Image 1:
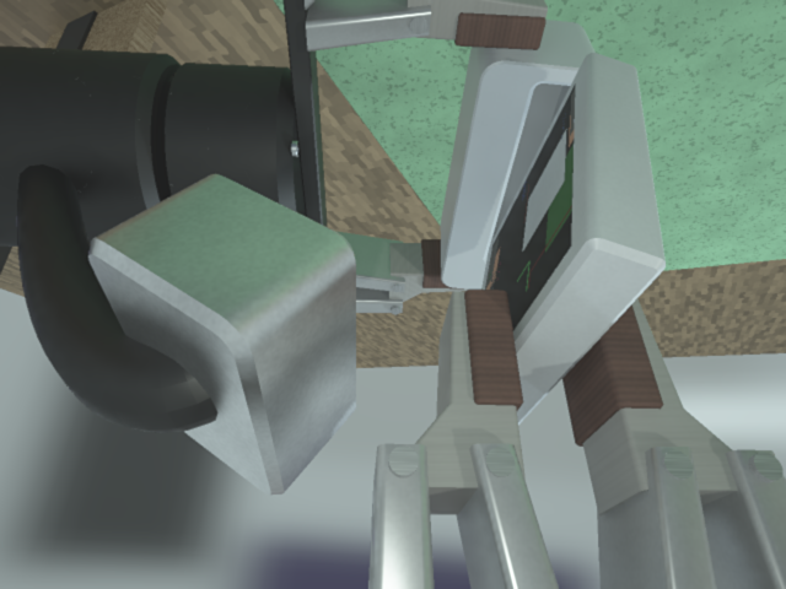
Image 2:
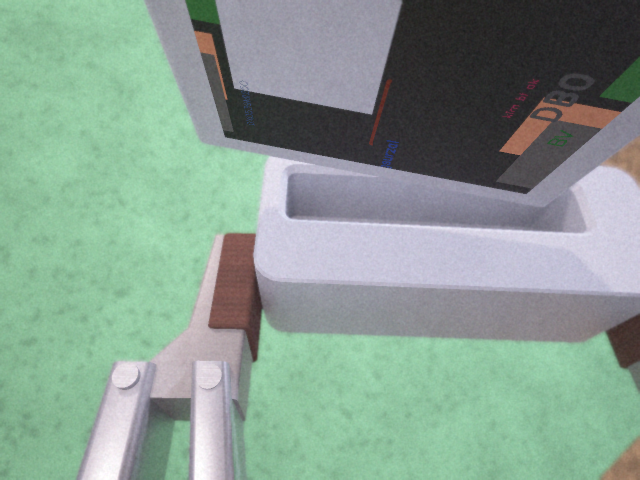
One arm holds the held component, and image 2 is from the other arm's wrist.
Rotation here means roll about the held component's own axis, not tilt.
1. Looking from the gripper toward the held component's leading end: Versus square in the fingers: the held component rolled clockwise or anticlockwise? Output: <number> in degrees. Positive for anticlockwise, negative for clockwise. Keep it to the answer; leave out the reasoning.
-8

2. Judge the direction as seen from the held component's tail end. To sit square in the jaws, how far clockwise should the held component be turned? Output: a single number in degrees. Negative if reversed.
-8
